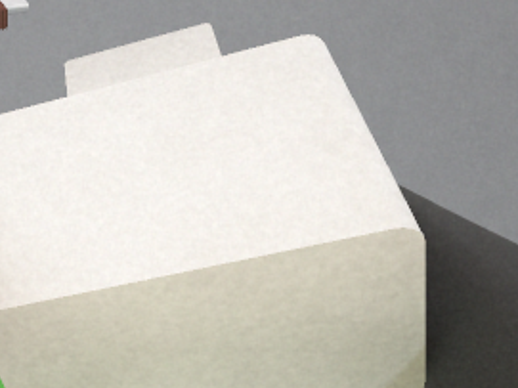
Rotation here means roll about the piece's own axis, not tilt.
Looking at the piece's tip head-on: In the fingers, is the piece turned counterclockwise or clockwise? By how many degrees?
clockwise, 19 degrees
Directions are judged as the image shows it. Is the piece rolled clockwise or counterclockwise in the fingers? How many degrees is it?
counterclockwise, 19 degrees
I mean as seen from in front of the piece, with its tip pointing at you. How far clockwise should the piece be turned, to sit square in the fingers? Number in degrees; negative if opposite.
-19
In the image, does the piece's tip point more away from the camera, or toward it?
away
